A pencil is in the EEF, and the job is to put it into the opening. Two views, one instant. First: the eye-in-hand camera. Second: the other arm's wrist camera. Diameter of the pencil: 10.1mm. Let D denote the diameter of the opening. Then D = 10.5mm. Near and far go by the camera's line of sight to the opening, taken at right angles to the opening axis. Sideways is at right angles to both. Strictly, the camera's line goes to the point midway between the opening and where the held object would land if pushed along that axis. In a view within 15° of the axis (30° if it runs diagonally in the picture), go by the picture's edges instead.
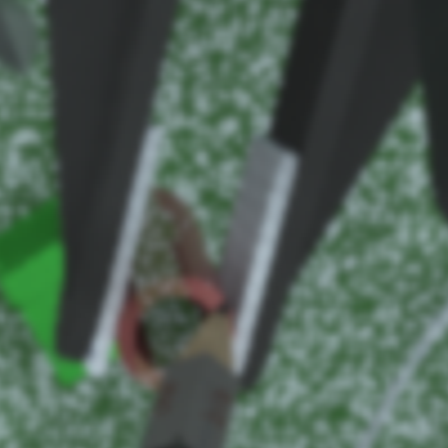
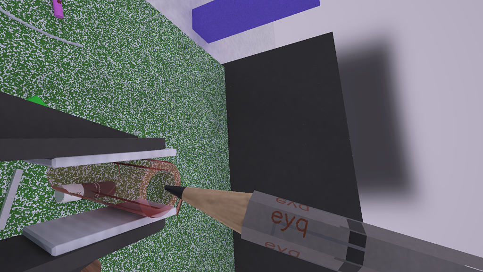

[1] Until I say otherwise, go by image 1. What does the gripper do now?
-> Tilt the pencil's rear end 16.9° to the right and 6.0° nearer to the camera, pivoting on its leading end. Move the pencil 6.8 mm to the left and 4.6 mm further from the camera. Then push it straight in.
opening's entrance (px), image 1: (174, 334)
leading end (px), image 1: (223, 304)
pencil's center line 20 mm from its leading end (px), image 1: (199, 390)
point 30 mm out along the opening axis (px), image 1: (199, 420)
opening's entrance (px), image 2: (161, 189)
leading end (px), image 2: (165, 187)
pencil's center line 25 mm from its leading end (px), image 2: (272, 221)
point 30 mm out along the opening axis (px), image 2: (265, 210)
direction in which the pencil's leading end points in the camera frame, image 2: [-0.95, -0.23, 0.22]
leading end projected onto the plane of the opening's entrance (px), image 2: (139, 182)
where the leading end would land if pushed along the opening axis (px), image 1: (215, 283)
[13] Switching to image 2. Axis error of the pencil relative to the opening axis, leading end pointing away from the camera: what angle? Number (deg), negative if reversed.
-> -17.0
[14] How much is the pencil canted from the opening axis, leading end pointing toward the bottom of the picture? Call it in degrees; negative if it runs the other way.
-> -5.7
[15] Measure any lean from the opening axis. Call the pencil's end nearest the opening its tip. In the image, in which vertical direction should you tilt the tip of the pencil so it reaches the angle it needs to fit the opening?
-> Down
